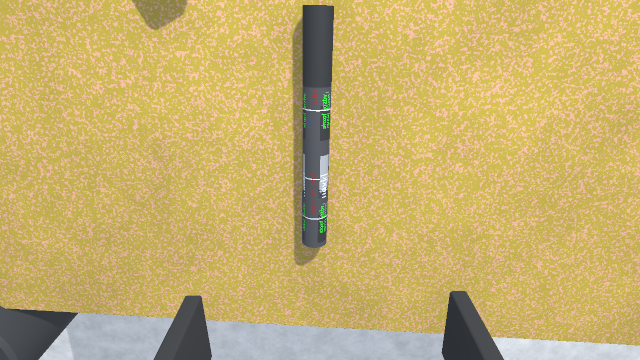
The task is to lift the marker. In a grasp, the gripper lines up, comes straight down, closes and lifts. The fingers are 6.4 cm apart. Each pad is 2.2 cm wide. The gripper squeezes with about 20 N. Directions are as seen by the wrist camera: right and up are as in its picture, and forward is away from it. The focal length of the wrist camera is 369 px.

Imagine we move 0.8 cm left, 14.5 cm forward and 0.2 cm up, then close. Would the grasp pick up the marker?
Yes.
